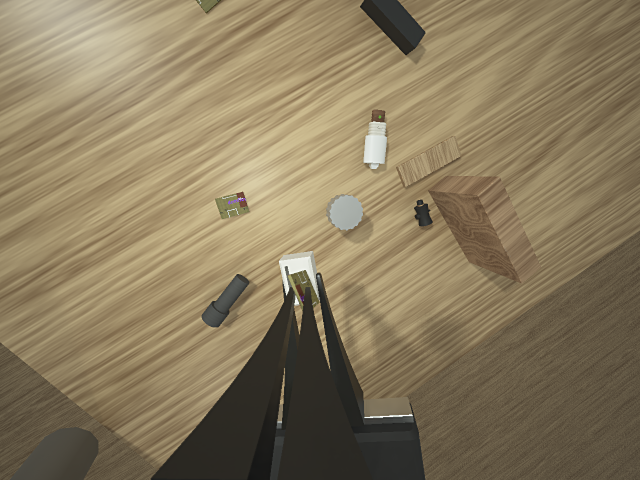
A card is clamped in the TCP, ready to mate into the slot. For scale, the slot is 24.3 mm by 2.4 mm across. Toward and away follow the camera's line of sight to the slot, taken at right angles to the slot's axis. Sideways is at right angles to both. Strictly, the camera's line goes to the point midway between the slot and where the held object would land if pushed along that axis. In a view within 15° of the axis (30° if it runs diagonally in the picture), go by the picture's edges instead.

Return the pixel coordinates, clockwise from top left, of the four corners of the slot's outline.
x=284, y=266, x=287, y=265, x=294, y=298, x=291, y=298
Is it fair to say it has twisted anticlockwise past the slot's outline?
Yes
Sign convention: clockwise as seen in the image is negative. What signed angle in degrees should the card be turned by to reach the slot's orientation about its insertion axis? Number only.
-17
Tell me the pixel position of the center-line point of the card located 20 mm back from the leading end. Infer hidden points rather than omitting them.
x=303, y=291
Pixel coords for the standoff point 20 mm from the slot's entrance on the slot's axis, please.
x=282, y=294
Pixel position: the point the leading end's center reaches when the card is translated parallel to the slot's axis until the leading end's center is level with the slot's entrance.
x=312, y=284
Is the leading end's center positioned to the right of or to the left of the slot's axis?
Right
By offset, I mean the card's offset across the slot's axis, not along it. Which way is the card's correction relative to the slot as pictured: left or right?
Left
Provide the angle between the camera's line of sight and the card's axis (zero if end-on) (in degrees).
17
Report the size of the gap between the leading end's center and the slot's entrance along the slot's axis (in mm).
3.8
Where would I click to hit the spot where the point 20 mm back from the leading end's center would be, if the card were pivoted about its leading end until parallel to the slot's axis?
x=306, y=299
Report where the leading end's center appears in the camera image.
x=311, y=286
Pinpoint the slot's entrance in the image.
x=289, y=282
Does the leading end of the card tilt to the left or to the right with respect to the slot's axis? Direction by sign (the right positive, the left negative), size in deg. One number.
12
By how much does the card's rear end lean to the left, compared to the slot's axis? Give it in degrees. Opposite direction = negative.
12
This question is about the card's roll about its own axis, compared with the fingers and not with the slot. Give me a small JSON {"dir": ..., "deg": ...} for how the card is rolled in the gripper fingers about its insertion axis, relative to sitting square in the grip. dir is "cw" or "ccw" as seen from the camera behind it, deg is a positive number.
{"dir": "ccw", "deg": 25}
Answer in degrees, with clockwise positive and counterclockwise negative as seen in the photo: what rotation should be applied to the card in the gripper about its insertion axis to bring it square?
+25°
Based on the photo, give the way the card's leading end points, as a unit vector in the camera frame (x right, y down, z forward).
[0.22, 0.02, 0.97]
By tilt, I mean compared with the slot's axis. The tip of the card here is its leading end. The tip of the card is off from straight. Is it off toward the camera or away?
away
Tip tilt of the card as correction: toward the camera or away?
As correction, the tip should be tilted 10° toward the camera.
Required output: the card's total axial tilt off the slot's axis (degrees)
16
